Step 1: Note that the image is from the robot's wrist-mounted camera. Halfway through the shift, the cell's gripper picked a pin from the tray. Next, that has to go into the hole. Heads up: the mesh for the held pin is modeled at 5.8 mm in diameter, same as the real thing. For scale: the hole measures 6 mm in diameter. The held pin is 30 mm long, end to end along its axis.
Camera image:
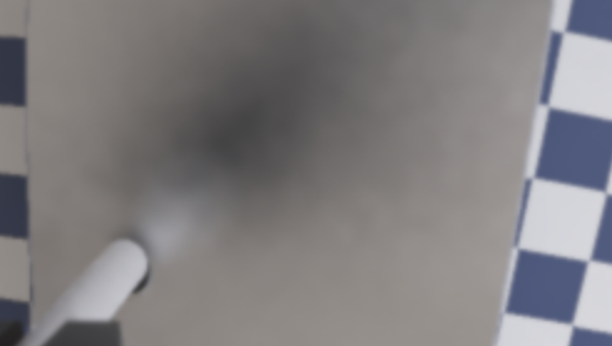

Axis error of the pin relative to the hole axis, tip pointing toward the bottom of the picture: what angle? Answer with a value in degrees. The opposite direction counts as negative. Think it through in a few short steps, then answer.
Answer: Tip at [125, 261]
10 mm back along its center line: [97, 293]
If it were straight, that would be at [97, 293]
The difference has a component of 0.0 px toward the bottom of the picture
At about 8.04 px/mm, that's 0.0 / 8.04 = 0.0 mm
Its rear end leans asin(0.0 / 10) = 0° that way
Answer: 0
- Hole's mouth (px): [125, 274]
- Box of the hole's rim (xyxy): [103, 252, 147, 296]
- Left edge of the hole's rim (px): [103, 274]
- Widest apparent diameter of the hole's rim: 47 px
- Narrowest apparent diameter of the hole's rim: 41 px
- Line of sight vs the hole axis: 30 degrees
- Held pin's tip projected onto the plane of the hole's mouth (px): [128, 257]
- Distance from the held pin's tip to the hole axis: 2.4 mm
